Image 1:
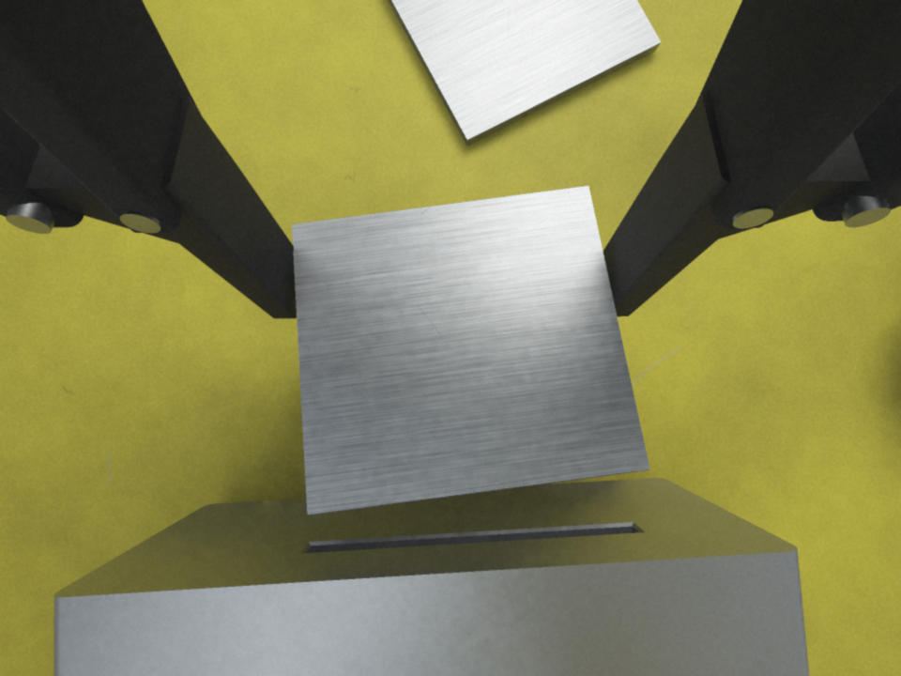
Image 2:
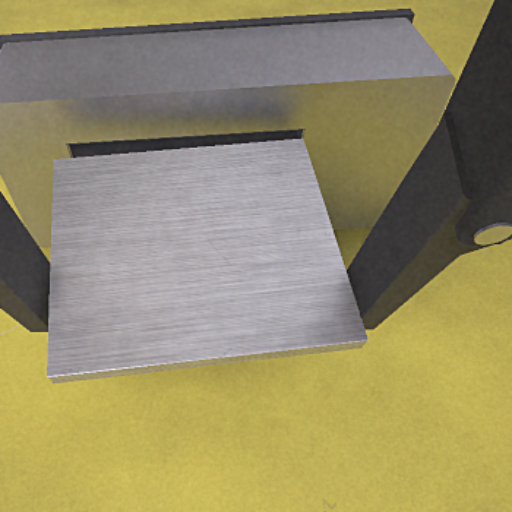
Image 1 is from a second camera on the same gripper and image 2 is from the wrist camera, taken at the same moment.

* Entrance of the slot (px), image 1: [473, 537]
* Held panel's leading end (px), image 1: [478, 491]
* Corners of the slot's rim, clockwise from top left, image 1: [310, 542], [631, 523], [641, 531], [303, 552]
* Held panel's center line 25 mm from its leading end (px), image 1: [462, 371]
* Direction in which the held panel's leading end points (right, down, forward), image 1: [0.13, 0.97, -0.21]
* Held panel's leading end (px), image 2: [180, 154]
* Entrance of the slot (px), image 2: [186, 145]
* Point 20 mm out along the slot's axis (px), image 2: [187, 186]
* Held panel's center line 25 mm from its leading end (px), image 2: [190, 223]
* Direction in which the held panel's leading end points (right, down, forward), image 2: [-0.13, -0.90, 0.42]
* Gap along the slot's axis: 10.4 mm
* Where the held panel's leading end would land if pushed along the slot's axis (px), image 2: [180, 134]
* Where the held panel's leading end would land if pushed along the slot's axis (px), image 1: [481, 543]
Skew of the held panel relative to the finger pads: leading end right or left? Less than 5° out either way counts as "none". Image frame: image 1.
Right
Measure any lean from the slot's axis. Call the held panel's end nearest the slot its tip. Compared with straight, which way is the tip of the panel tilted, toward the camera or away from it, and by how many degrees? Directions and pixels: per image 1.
Toward the camera, 9°
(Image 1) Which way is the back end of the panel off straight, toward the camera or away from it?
Away from the camera, by 9°.
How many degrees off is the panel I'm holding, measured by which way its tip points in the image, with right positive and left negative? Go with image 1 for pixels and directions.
5°
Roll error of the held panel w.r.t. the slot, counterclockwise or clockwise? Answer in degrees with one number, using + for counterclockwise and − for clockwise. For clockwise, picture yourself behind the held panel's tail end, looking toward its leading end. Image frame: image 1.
-2
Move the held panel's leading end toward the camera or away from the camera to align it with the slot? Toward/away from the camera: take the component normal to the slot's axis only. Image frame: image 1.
Away
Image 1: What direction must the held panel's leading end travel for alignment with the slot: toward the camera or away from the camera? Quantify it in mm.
Away, 3.5 mm
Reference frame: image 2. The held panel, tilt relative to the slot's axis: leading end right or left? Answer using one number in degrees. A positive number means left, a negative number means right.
5
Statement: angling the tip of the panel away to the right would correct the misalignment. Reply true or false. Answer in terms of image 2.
true
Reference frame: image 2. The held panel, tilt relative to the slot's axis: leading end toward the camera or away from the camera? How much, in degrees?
Toward, 9°
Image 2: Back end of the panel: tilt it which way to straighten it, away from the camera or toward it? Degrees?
Toward the camera, 9°
